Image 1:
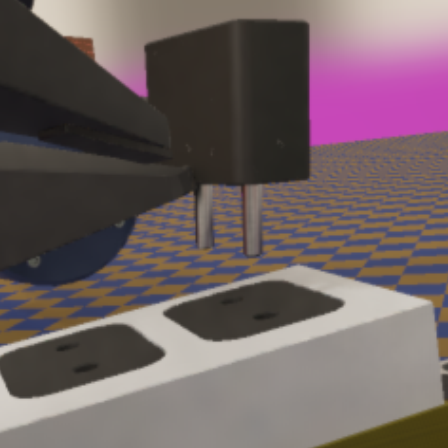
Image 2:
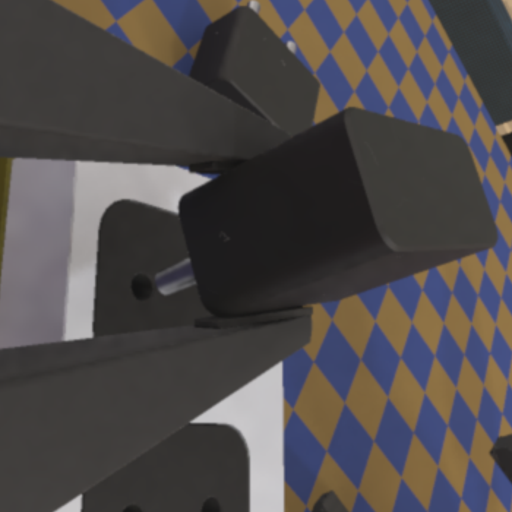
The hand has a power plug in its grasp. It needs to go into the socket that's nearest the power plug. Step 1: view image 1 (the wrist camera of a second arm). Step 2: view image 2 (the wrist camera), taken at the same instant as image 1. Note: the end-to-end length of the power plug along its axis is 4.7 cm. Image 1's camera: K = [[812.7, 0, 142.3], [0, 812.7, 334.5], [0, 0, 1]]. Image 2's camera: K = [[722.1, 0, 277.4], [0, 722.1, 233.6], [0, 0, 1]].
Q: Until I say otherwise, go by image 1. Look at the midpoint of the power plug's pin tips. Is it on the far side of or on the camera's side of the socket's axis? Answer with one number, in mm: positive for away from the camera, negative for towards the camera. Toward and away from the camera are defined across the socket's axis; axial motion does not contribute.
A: 5.8
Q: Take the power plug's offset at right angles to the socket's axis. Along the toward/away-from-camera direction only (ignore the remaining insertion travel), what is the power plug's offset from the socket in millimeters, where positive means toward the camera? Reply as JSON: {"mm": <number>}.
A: {"mm": -5.8}
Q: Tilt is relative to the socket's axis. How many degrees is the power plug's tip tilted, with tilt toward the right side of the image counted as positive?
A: -8°
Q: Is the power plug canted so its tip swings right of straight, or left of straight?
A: Left
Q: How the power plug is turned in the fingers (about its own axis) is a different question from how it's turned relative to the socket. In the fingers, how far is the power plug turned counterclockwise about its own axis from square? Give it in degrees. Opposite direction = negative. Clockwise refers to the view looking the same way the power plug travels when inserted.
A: -1
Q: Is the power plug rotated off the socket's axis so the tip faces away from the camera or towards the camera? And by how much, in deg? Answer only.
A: towards, 3°
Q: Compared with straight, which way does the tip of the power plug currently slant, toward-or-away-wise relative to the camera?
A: Toward the camera
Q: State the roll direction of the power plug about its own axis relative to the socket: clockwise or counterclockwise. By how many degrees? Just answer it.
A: counterclockwise, 13°
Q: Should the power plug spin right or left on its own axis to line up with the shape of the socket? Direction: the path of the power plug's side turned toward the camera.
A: left
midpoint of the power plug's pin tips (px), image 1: (228, 251)
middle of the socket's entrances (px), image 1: (248, 307)
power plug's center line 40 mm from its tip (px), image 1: (222, 68)
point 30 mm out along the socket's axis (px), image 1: (224, 174)
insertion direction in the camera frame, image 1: [0.20, 0.94, 0.27]
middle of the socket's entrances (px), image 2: (181, 294)
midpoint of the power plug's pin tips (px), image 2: (201, 280)
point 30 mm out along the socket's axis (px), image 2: (301, 271)
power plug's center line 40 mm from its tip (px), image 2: (390, 201)
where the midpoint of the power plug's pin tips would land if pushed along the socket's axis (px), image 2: (156, 289)
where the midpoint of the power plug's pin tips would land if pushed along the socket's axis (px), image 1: (237, 302)
